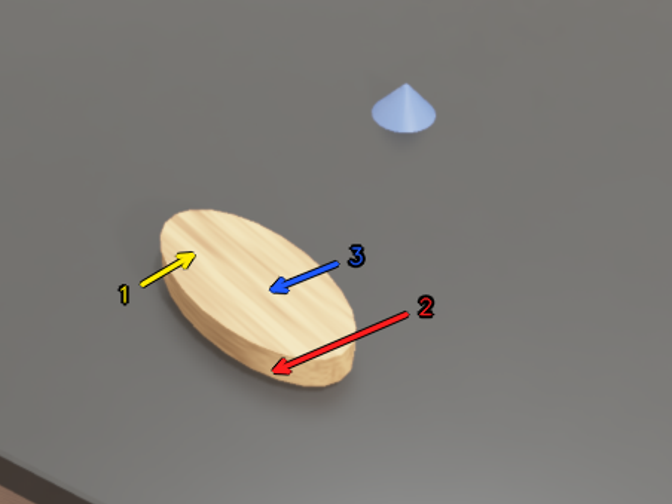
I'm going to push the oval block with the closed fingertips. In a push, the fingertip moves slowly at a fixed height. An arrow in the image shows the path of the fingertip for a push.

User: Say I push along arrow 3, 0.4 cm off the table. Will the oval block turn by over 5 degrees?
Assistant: No

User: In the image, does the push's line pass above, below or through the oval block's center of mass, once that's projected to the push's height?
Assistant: Through it

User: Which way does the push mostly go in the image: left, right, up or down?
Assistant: left
